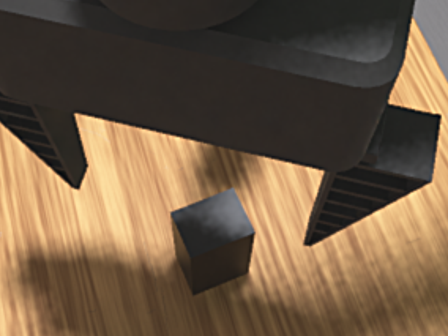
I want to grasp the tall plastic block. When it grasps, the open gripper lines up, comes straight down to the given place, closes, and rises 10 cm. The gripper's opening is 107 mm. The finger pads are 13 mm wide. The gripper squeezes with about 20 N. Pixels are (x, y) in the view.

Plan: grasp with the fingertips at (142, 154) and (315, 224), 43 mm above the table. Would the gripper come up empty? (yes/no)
yes
